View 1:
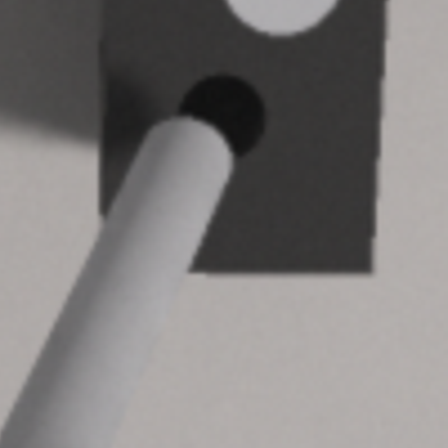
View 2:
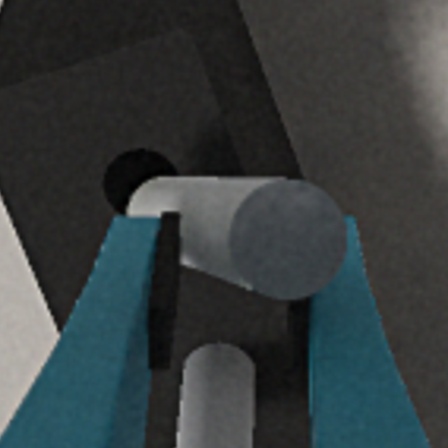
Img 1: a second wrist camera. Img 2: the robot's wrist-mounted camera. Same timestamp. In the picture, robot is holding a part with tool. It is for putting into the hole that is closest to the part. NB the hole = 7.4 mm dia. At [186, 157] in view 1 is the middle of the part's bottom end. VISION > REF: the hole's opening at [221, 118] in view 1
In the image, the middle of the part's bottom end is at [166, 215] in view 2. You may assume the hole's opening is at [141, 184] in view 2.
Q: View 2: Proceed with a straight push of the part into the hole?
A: No. Swing the part's rear end 6° left and 23° to the far side, pivoting on its tip. Shift the part 2.7 mm left and 2.0 mm to the far side. Then slide it straight in.
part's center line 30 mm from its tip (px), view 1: [82, 382]
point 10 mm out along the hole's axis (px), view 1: [228, 149]
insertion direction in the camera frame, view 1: [0.00, -0.33, 0.94]
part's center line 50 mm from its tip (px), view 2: [240, 230]
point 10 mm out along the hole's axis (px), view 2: [134, 225]
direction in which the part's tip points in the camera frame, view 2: [-0.16, 0.03, 0.99]
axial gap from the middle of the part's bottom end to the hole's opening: 11.2 mm
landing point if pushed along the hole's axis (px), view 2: [172, 170]
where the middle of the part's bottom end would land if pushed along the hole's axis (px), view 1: [181, 123]
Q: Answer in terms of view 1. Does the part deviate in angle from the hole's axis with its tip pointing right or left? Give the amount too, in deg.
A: right, 16°
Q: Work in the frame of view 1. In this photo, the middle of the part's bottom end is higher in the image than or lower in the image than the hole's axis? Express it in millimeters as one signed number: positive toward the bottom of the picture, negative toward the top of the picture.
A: 0.4
